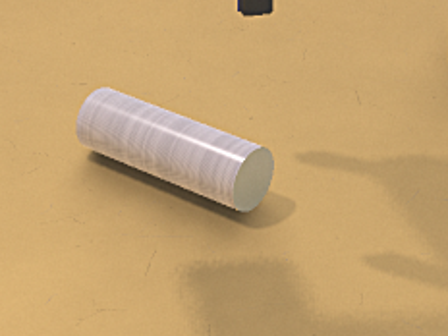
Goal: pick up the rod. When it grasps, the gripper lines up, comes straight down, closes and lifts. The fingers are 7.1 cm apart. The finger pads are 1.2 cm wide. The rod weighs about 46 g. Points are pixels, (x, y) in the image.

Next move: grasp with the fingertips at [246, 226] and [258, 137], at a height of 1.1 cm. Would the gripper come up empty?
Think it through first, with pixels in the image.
Way in: clear.
The fingers overlap it by 1.7 cm from their tips.
They meet a corner or a slope.
That's too steep for friction to hold.
Answer: Yes
